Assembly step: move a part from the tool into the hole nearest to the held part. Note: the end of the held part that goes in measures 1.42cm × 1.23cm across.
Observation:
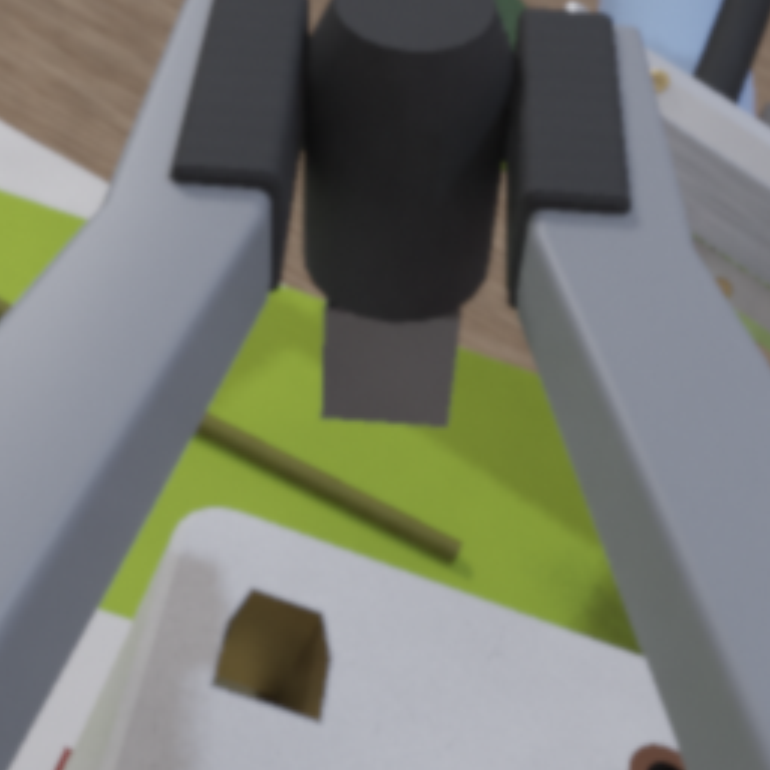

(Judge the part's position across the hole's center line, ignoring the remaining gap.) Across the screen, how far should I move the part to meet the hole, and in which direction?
4.0 mm to the right
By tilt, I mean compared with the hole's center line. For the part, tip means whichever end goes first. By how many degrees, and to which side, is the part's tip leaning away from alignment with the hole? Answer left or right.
14 degrees, right
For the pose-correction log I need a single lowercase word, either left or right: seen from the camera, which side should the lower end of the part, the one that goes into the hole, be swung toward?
left
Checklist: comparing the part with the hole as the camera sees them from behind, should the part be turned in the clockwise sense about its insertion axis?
Yes
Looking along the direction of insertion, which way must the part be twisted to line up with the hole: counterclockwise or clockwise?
clockwise
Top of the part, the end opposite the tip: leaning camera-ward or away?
Camera-ward
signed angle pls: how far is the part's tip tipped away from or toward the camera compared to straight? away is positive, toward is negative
+17°
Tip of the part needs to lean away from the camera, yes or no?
No
